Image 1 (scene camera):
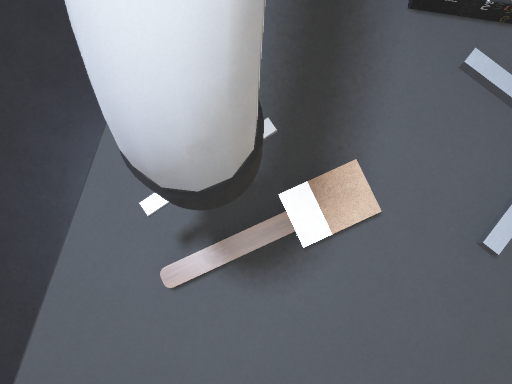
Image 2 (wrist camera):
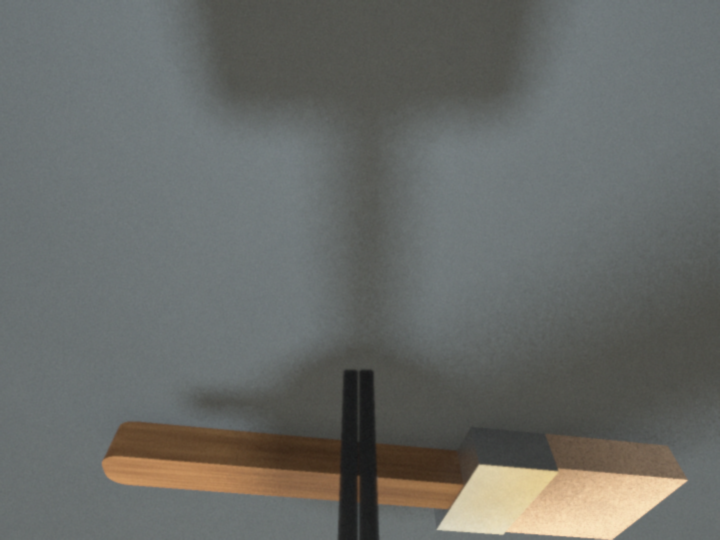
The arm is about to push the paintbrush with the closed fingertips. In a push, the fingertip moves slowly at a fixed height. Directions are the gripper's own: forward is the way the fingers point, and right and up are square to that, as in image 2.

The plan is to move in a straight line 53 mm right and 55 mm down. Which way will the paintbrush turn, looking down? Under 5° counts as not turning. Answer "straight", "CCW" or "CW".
CW

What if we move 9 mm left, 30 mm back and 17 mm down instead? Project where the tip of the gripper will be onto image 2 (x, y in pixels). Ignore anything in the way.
(321, 531)

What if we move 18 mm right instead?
(425, 381)

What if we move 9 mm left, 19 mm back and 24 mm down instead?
(326, 497)

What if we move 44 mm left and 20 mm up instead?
(171, 328)

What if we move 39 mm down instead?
(358, 458)
